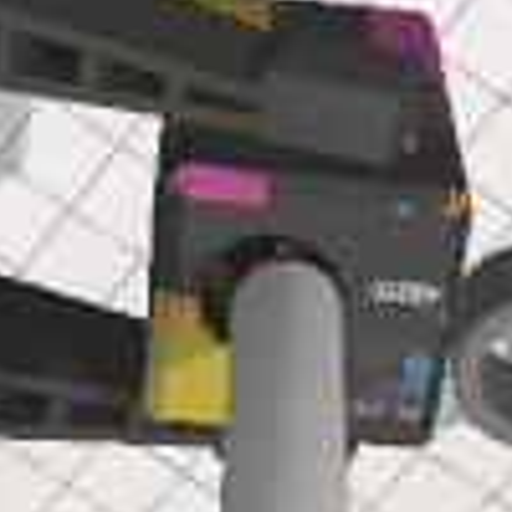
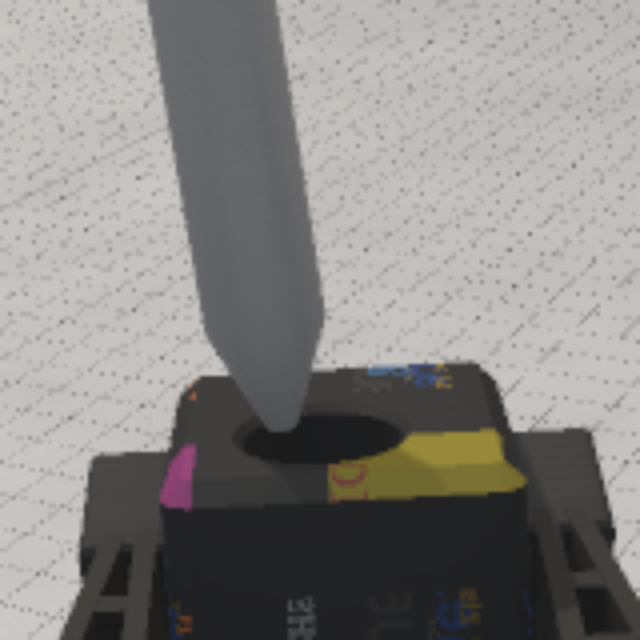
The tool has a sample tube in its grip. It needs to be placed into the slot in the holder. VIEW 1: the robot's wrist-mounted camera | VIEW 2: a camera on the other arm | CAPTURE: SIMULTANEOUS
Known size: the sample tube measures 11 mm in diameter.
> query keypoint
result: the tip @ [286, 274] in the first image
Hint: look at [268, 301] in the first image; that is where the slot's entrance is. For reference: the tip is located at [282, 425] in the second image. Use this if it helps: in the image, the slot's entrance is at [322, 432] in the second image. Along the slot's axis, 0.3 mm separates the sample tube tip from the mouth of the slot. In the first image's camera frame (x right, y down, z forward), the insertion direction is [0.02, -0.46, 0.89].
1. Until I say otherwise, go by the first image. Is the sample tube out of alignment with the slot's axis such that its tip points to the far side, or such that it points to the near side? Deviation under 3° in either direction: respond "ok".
far side

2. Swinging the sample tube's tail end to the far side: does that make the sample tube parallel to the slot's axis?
yes

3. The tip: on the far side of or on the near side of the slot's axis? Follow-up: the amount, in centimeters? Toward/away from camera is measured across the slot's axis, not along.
near side, 0.33 cm
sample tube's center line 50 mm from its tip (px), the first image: [284, 490]
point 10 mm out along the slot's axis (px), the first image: [270, 348]
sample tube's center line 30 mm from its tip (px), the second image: [229, 107]
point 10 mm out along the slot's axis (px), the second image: [315, 326]
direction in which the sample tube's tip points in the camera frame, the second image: [0.15, 0.95, 0.26]
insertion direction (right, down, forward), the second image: [0.06, 0.97, 0.22]
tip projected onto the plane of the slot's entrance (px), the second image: [282, 428]
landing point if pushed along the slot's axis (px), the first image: [286, 273]

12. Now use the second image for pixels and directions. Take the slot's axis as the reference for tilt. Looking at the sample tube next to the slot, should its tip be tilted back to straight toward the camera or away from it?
Its tip should be tilted back toward the camera.
